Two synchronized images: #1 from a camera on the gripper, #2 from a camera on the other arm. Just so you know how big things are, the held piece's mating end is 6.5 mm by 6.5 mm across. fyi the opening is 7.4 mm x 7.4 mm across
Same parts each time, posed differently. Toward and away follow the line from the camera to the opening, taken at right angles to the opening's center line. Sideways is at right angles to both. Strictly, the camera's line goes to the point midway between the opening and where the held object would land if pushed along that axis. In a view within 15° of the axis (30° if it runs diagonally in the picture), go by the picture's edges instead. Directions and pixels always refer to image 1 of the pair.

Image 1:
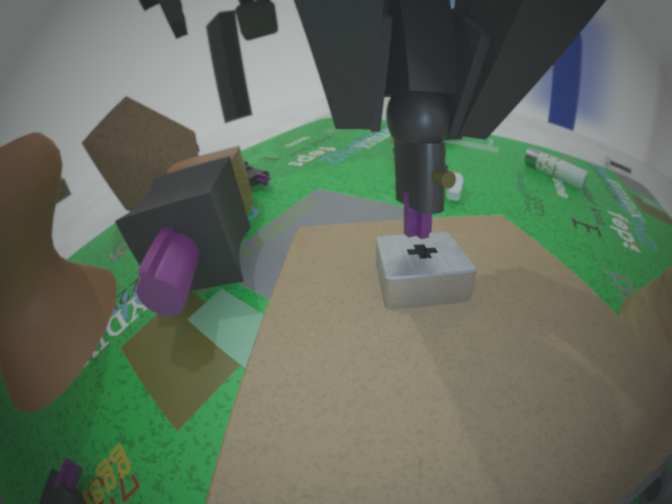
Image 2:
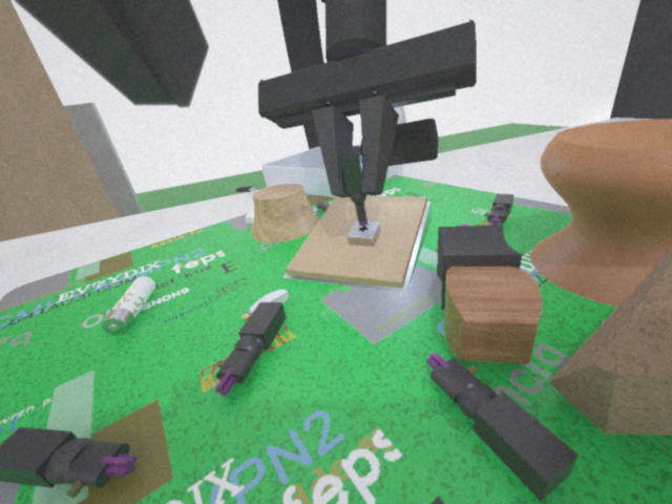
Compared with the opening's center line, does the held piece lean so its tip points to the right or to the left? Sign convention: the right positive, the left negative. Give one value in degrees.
0
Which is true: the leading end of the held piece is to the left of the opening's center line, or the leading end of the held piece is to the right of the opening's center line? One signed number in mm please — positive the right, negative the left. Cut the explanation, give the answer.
-1.3
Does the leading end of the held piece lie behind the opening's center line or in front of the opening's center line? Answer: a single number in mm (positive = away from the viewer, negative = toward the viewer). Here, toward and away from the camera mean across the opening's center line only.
0.3
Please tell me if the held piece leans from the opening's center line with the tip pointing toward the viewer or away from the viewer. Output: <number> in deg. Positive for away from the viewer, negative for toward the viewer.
0

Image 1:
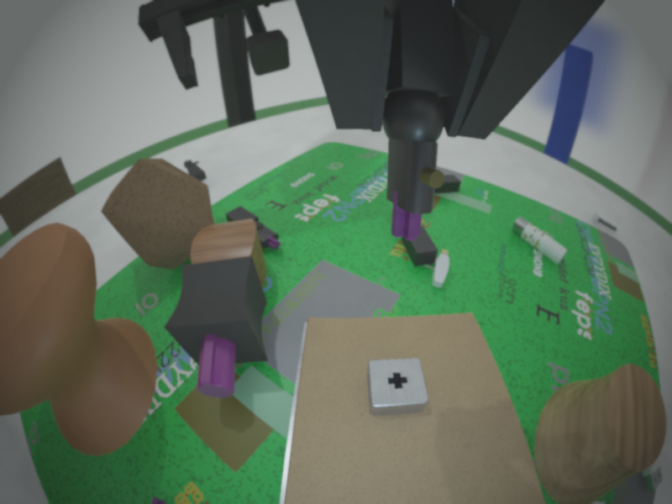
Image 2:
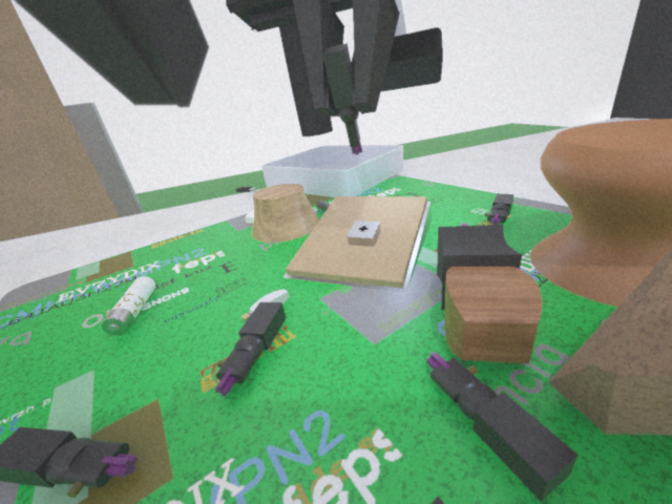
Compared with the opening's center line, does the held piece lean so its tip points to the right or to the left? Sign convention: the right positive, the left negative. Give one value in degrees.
1
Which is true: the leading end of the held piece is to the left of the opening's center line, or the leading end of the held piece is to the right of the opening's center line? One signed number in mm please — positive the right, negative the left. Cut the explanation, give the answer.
-5.5
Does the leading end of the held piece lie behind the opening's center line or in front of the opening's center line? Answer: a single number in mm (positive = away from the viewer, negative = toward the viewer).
-1.9
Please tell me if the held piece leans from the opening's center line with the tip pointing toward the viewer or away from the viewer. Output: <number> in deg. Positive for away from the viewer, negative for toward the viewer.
-5

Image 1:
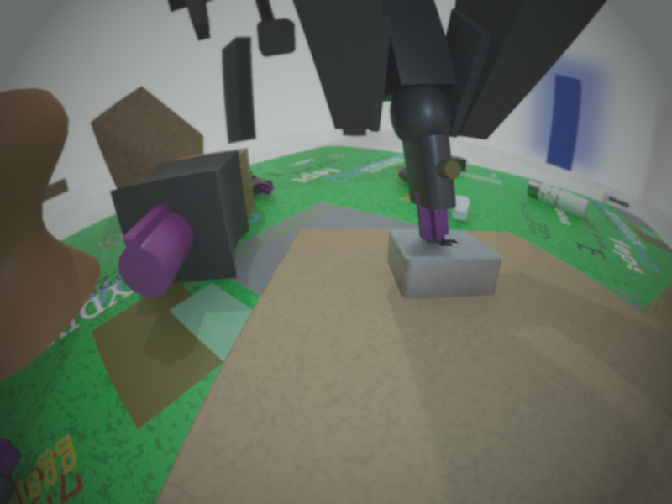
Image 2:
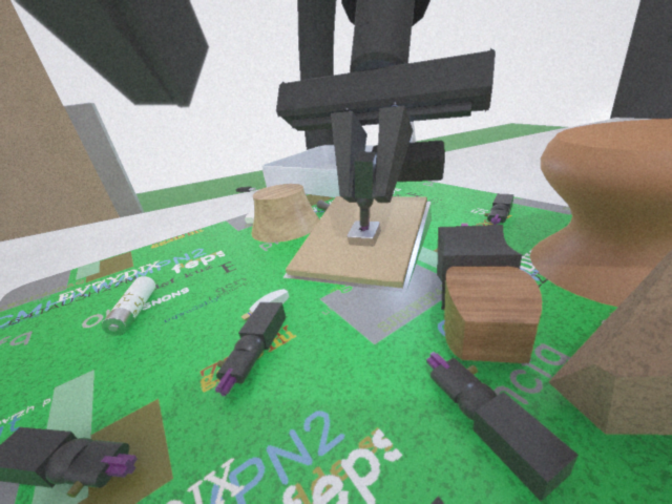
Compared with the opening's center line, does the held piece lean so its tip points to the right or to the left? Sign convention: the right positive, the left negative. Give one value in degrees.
9
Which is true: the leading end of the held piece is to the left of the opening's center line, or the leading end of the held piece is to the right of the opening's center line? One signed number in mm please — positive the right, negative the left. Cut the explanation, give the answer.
-1.7
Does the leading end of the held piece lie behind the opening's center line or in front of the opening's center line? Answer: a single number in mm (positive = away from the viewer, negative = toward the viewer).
0.3
